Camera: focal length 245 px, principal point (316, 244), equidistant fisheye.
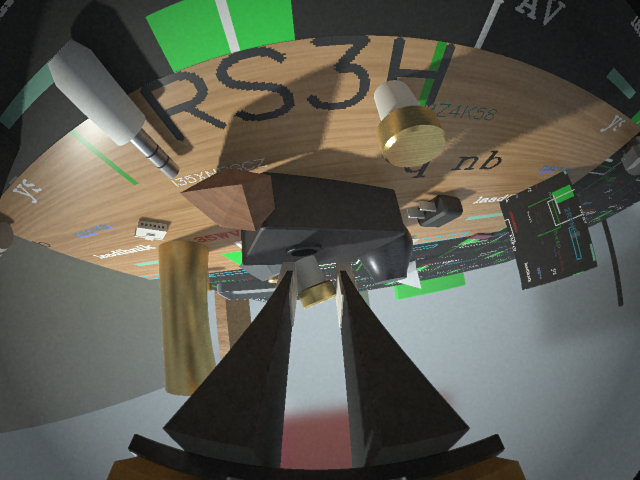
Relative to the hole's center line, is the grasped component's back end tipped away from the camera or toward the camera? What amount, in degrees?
1° away

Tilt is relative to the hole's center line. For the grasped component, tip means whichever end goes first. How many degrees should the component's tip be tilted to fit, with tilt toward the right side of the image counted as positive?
15°

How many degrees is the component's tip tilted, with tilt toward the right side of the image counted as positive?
-15°

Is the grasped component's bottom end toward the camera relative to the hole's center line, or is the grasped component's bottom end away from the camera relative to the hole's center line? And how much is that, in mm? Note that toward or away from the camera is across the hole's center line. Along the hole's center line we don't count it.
Unclear from this view: somewhere between 4.0 mm toward and 6.0 mm away. A closer look or another angle would help.
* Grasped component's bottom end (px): (303, 260)
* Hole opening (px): (304, 252)
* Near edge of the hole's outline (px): (303, 249)
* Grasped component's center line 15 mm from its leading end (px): (313, 284)
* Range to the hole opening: 13.8 cm
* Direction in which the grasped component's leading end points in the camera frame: [-0.38, -0.89, 0.24]
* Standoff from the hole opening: 3.8 mm
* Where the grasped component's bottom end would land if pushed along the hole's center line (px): (302, 254)
